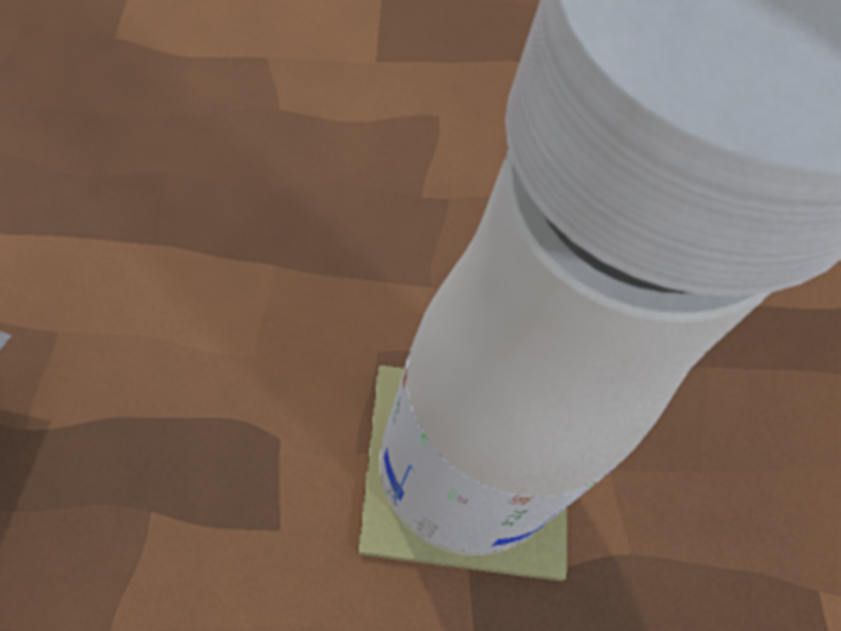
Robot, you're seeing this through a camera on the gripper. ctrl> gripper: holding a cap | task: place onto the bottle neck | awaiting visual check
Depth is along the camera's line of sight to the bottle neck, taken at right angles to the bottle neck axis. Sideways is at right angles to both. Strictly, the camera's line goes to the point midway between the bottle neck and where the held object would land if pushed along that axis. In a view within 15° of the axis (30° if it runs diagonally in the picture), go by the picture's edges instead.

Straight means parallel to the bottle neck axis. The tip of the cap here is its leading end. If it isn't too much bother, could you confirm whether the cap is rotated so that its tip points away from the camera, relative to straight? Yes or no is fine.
No
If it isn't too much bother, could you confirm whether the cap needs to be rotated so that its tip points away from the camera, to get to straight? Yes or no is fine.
Yes
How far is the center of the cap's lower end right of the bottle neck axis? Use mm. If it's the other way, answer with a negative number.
+0.1
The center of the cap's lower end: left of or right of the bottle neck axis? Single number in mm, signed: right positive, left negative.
+0.1
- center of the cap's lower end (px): (686, 141)
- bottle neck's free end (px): (657, 184)
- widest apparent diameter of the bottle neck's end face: 298 px
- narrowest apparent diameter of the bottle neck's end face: 231 px
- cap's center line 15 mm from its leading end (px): (761, 24)
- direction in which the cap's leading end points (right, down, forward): [-0.03, 0.42, 0.91]
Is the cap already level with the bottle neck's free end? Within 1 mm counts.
no
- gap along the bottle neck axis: 6.8 mm
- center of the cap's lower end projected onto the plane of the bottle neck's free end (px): (660, 181)
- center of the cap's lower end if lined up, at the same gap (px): (683, 145)
